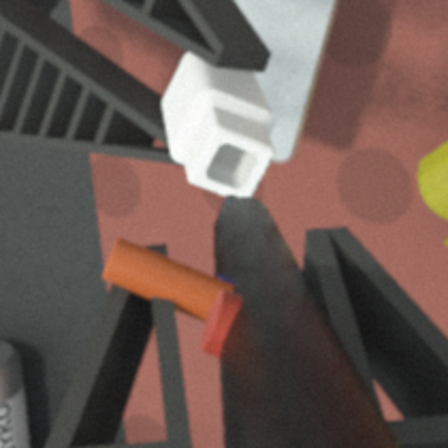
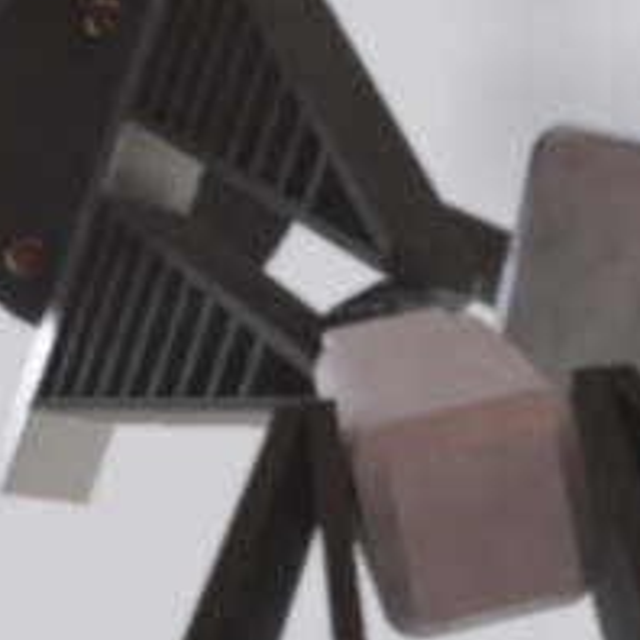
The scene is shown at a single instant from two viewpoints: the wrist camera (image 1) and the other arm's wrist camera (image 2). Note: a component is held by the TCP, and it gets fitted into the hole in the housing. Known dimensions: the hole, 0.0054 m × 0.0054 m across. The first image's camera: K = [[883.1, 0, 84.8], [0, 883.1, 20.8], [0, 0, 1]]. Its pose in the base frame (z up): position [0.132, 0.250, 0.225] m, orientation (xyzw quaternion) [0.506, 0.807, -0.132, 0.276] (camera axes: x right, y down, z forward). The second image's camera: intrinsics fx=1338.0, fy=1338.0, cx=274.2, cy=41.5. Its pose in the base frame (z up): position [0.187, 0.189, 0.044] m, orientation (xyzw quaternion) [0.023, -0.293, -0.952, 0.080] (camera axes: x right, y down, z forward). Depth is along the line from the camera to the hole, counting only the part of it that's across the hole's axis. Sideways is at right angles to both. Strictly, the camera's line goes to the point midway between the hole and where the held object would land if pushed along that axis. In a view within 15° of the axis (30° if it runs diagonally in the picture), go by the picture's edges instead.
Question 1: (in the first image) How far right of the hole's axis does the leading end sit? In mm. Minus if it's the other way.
-1
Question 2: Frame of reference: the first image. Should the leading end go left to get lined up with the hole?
no
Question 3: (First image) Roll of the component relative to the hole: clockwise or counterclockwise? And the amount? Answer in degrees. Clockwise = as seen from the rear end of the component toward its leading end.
2.5° counterclockwise
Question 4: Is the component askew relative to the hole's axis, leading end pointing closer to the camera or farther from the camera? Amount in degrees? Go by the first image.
20.1° farther
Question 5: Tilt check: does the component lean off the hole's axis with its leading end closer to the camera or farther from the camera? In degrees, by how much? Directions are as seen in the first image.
20.1° farther
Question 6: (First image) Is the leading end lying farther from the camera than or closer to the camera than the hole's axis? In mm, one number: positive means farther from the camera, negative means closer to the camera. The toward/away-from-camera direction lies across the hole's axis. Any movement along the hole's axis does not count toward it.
1
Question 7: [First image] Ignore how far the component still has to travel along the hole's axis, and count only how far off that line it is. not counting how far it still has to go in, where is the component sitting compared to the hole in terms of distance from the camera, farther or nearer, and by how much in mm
farther, 1 mm
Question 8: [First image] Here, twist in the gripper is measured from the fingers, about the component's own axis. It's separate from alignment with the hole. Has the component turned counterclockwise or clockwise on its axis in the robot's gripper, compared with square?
clockwise
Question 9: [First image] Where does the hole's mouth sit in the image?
(232, 166)
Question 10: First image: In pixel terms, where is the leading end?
(239, 218)
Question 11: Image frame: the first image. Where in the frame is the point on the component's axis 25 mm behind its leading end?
(257, 286)
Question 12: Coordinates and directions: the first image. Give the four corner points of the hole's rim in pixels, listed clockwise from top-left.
(221, 140), (262, 156), (242, 192), (202, 177)
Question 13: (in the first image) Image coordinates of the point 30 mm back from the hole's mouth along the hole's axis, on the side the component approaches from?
(283, 329)
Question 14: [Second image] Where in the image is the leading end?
(351, 342)
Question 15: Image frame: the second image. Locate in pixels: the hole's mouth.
(393, 377)
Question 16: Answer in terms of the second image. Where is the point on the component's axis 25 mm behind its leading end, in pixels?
(392, 315)
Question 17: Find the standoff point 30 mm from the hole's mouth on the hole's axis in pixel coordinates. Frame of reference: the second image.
(329, 274)
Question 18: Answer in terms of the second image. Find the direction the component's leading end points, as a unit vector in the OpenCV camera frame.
[-0.20, -0.12, -0.97]
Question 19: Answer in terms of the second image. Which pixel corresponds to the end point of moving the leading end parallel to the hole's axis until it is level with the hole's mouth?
(375, 383)
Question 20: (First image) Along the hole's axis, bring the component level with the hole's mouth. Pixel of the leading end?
(226, 174)
